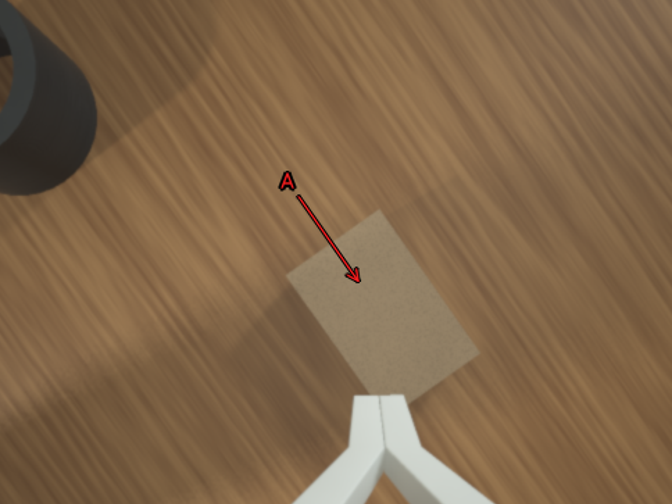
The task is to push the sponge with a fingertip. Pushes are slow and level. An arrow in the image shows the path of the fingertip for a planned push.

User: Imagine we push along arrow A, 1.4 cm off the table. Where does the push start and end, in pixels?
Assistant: From (298, 196) to (358, 280)

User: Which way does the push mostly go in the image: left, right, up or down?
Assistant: down

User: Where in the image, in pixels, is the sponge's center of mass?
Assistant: (381, 314)

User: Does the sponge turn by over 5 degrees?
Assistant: No
